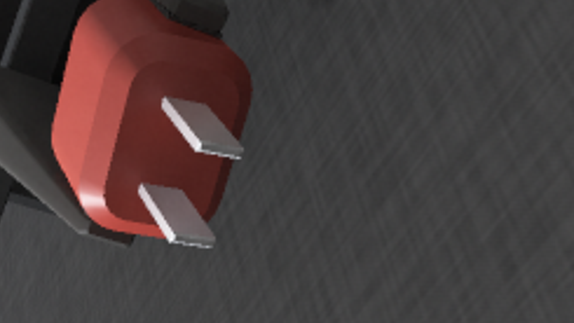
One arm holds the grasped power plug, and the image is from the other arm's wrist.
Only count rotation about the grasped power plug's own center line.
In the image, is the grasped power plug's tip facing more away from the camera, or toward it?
Toward

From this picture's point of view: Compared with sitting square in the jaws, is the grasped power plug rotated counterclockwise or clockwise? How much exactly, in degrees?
Counterclockwise, 8°
